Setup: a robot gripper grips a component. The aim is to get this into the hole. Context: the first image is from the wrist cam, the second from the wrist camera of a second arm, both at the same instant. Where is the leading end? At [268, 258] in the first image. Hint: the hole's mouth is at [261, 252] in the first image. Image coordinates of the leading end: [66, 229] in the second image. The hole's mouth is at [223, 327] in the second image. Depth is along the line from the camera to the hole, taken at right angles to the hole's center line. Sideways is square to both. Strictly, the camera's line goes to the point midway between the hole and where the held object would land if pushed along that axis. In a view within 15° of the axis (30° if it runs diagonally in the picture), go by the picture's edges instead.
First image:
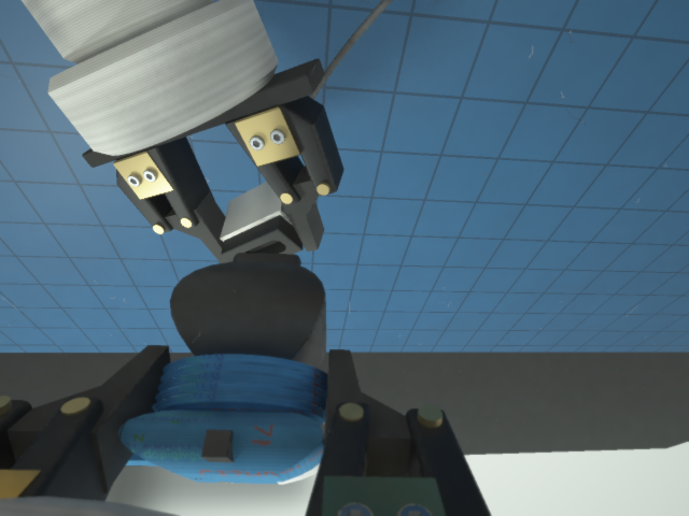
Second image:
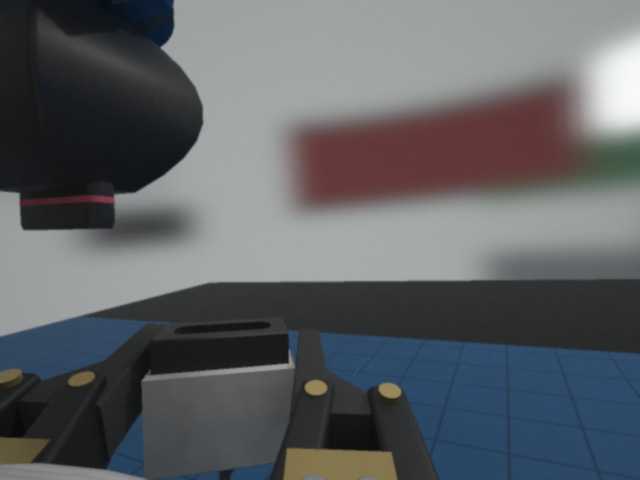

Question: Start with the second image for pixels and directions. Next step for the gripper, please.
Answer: Turn the component 34.0° counterclockwise, as seen from its tail end. Move the component 30.6 mm right and 14.3 mm away from the camera. Then slide it straight in.
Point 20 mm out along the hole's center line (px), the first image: [254, 293]
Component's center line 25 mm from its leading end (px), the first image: [256, 329]
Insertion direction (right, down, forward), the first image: [0.01, -0.82, 0.57]
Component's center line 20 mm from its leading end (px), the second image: [62, 121]
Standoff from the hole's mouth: 25.6 mm
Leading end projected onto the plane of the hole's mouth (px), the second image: [71, 364]
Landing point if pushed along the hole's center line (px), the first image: [277, 200]
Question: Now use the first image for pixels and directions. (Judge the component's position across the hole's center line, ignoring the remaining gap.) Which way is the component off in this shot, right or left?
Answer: It's off to the right.
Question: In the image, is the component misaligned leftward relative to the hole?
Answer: No
